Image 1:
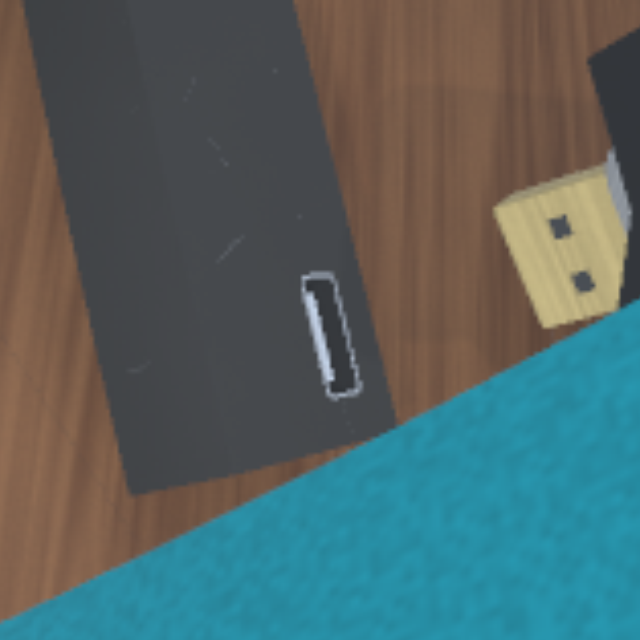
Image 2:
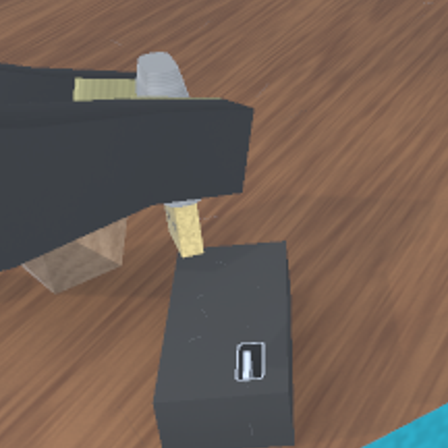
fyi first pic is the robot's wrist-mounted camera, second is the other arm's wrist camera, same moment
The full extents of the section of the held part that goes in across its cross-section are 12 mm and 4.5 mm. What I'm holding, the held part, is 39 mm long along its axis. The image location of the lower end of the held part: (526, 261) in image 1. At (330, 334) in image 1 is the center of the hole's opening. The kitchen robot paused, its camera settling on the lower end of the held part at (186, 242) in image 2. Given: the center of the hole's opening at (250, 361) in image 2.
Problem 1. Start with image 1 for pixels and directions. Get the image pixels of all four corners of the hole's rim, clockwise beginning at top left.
(302, 279), (331, 276), (358, 389), (330, 395)
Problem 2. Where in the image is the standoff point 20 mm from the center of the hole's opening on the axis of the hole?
(486, 290)
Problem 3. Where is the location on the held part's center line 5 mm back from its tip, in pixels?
(573, 247)
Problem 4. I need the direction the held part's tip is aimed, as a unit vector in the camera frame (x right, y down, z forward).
[-0.76, 0.27, 0.59]
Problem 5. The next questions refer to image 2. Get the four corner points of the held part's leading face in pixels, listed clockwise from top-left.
(168, 232), (189, 227), (204, 253), (182, 258)
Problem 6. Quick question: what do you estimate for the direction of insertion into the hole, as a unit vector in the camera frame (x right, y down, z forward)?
[0.07, 0.85, 0.52]
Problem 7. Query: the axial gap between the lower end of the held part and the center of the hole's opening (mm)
30.5
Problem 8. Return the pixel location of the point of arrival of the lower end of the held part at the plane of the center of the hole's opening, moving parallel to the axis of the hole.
(206, 362)
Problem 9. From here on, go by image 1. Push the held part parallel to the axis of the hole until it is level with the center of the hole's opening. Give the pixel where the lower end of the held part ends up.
(271, 336)
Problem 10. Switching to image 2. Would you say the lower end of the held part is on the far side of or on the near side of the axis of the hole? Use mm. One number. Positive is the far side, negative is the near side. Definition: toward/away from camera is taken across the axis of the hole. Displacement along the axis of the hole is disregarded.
2.1
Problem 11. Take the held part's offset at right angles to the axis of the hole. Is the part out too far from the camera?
Yes
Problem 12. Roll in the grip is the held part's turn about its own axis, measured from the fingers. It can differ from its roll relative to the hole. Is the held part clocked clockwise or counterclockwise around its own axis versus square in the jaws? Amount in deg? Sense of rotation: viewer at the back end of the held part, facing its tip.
27° clockwise
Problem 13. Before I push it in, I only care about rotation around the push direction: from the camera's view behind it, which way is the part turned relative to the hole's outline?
Counterclockwise
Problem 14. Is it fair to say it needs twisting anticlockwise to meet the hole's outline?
No
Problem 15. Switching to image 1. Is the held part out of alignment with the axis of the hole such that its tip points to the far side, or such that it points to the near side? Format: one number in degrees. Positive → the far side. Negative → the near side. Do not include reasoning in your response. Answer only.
0
